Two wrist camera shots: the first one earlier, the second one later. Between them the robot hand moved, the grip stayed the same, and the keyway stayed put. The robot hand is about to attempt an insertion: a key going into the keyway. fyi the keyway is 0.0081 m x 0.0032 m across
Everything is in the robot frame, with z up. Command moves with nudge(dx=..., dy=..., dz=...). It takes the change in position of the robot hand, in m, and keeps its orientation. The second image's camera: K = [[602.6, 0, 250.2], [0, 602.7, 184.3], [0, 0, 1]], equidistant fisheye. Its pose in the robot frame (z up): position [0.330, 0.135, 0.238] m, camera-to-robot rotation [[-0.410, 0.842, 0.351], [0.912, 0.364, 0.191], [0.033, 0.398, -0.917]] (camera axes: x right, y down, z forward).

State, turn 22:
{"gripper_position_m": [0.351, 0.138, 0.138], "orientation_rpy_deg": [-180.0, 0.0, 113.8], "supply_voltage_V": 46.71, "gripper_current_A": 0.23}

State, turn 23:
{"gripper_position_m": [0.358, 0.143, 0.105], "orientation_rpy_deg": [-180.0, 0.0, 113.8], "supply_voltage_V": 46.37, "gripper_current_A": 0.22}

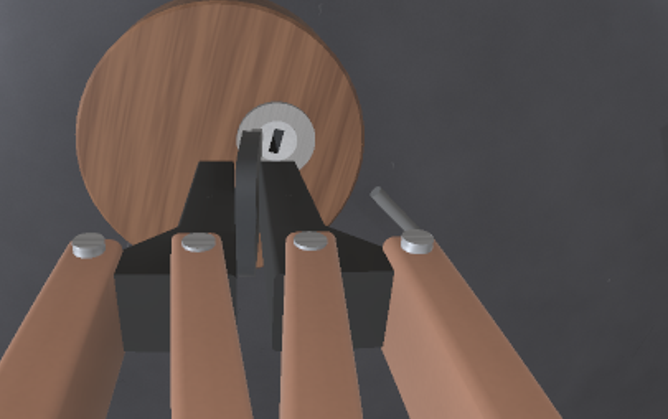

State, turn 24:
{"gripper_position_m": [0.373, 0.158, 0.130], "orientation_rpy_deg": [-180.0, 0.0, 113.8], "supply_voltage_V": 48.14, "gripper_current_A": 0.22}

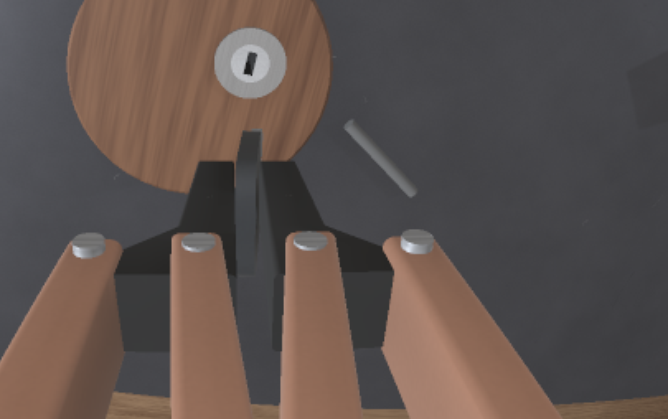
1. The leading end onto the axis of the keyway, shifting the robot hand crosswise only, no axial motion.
nudge(dx=-0.005, dy=-0.002, dz=0.000)
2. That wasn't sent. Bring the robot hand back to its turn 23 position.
nudge(dx=-0.015, dy=-0.015, dz=-0.025)
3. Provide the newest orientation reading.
[-180.0, 0.0, 113.8]
